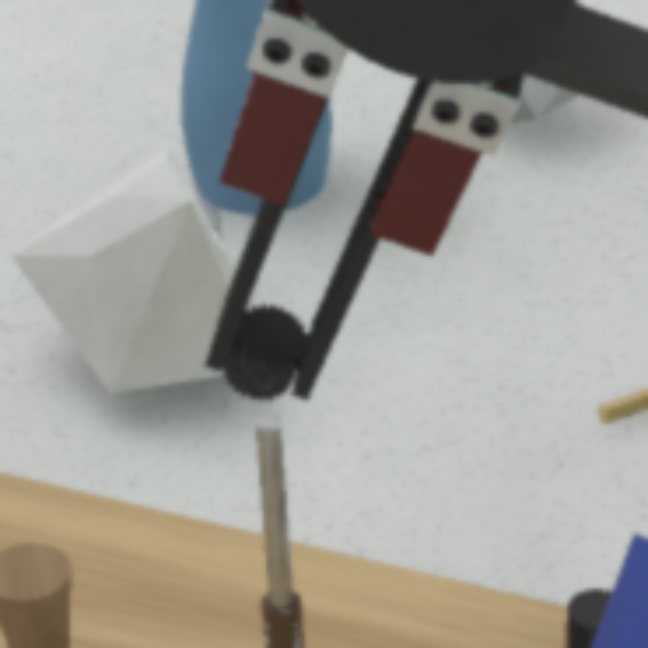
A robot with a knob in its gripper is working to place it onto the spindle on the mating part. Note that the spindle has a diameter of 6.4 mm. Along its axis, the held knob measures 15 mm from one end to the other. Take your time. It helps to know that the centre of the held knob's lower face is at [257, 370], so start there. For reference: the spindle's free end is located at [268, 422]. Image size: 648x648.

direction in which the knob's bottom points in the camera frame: [-0.30, 0.50, 0.81]
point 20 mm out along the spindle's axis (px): [263, 355]
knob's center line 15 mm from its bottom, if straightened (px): [253, 319]
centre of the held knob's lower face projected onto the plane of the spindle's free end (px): [261, 433]

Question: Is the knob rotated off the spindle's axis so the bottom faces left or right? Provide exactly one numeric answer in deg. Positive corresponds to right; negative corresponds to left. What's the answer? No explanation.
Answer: -16

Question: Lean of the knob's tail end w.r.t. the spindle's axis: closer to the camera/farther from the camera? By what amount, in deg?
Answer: closer, 19°

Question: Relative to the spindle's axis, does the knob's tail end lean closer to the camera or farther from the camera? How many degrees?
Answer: closer, 19°

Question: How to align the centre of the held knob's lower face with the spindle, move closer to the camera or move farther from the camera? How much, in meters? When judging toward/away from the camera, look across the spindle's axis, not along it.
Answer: farther, 0.0042 m

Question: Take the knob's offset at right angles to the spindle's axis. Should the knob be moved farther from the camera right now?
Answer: Yes
